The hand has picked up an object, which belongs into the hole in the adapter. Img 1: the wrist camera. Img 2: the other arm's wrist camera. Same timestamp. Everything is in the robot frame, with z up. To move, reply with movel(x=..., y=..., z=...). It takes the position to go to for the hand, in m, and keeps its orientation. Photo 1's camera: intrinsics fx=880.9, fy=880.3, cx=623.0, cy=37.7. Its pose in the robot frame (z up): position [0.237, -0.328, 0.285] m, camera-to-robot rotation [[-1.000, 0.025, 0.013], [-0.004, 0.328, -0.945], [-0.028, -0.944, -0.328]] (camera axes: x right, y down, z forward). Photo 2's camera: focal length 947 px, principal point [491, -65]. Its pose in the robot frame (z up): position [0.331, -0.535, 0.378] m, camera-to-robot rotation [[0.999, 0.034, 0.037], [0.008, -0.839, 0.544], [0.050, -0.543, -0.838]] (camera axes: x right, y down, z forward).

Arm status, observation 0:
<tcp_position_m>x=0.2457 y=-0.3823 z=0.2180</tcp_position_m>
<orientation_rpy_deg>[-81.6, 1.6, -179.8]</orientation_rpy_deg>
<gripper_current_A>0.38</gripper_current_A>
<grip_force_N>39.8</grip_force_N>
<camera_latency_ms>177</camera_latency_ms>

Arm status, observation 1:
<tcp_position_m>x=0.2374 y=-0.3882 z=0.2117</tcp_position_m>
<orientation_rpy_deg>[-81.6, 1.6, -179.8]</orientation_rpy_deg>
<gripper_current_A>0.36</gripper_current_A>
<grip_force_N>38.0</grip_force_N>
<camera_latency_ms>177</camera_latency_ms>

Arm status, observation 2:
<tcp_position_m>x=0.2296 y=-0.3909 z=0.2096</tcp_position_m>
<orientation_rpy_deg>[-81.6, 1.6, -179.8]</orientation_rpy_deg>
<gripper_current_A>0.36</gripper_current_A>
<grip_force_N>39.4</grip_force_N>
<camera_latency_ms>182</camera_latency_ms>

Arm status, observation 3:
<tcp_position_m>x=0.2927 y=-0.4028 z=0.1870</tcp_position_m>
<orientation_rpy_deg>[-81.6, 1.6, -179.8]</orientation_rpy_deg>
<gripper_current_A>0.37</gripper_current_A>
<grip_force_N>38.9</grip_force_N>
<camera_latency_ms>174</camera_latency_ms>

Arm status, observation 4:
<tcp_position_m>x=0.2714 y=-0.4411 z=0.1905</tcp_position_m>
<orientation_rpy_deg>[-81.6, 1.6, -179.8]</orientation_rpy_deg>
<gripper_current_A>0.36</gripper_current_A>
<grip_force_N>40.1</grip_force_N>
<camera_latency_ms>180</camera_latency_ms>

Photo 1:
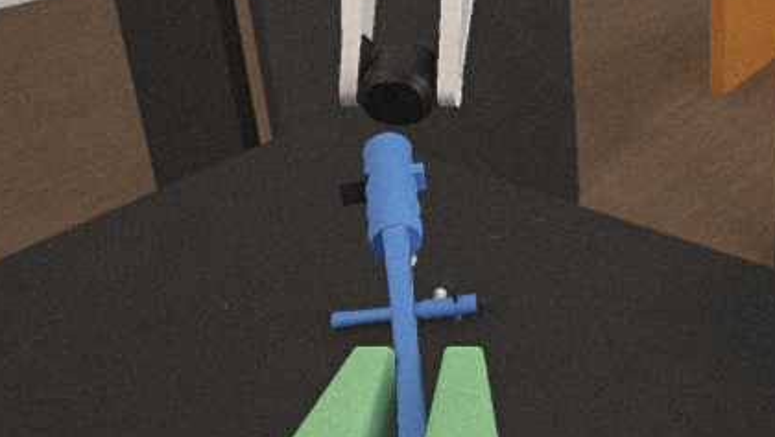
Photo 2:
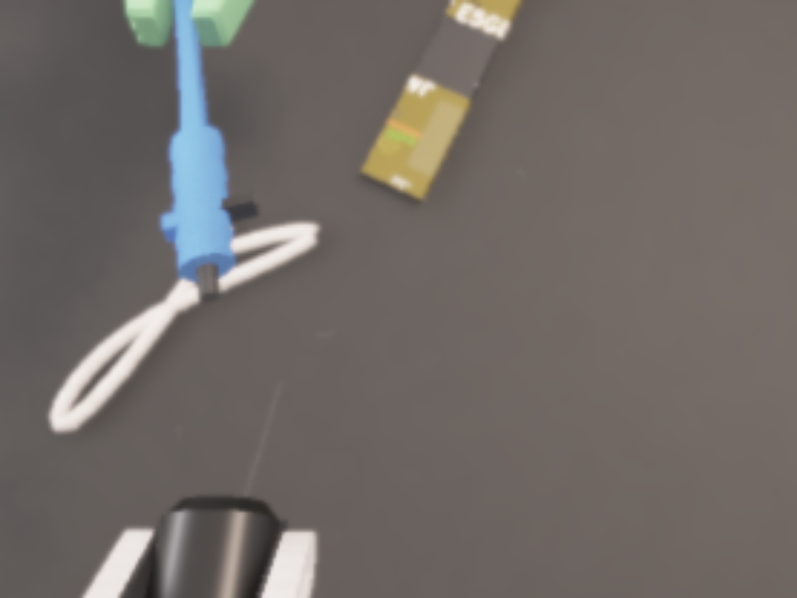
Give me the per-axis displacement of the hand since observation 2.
x=0.0418 y=-0.0502 z=-0.0191
